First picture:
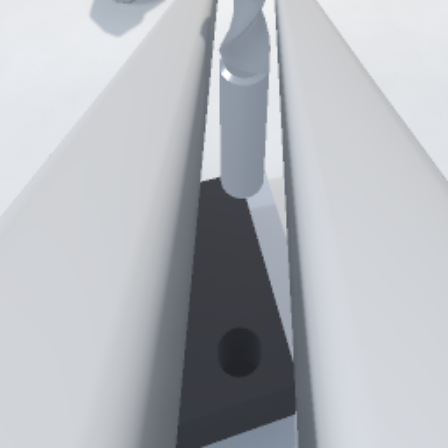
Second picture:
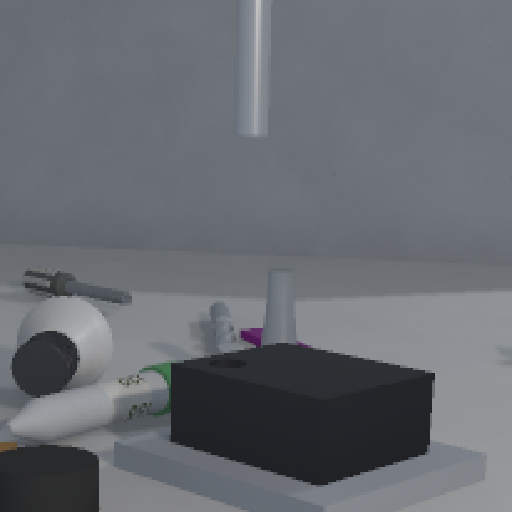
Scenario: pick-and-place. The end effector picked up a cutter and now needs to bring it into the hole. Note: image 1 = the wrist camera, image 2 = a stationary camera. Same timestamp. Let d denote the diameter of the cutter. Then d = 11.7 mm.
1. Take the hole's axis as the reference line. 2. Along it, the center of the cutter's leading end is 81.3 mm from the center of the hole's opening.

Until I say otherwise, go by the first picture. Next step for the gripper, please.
Shift the cutter 14.8 mm to the near side. Then push it straight in.
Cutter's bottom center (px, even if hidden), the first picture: (242, 180)
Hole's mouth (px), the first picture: (239, 351)
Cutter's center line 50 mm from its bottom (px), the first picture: (244, 67)
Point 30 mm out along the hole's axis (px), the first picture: (239, 314)
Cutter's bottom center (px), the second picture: (251, 138)
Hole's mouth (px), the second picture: (227, 363)
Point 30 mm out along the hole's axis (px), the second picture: (229, 283)
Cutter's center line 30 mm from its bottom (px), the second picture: (253, 43)
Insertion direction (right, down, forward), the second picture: [-0.01, 0.93, 0.37]
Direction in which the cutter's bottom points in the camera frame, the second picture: [0.00, 0.93, 0.38]
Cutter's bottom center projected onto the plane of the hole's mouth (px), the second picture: (245, 371)
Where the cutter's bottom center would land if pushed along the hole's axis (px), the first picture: (242, 304)

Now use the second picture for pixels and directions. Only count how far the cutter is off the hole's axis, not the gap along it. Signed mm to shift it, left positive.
6.8 mm

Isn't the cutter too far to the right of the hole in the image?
Yes
